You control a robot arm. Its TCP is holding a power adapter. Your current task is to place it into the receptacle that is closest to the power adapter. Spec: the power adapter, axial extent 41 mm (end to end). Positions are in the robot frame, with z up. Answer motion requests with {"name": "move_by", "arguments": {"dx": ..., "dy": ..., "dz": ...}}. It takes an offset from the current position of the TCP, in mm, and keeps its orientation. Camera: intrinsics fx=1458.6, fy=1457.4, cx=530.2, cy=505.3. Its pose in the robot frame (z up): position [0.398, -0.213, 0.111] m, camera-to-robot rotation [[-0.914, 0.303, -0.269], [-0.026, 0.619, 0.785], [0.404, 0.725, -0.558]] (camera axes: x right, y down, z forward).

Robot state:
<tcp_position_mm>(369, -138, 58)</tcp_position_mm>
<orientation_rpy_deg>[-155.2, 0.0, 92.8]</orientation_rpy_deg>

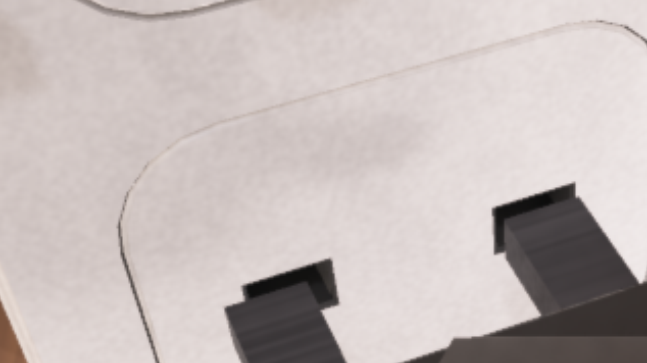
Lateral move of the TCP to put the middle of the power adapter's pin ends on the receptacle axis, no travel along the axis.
{"name": "move_by", "arguments": {"dx": -4, "dy": 8, "dz": 0}}
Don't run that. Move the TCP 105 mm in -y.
{"name": "move_by", "arguments": {"dx": 0, "dy": -105, "dz": 0}}
